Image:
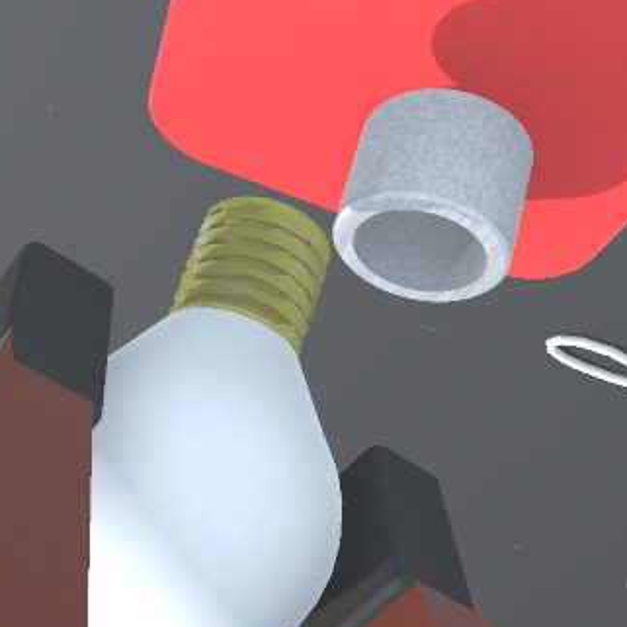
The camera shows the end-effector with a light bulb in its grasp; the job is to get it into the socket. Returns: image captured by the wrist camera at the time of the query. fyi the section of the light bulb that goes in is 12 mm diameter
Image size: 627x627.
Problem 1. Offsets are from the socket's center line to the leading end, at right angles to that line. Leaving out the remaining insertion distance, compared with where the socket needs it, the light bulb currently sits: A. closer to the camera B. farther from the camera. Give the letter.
A
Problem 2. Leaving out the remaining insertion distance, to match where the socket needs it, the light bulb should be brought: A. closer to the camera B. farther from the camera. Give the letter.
B
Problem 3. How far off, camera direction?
6.2 mm too close to the camera.
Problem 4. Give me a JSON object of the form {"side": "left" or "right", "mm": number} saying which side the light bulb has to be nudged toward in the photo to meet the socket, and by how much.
{"side": "right", "mm": 13.7}
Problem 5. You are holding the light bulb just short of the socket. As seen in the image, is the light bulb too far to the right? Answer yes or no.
No
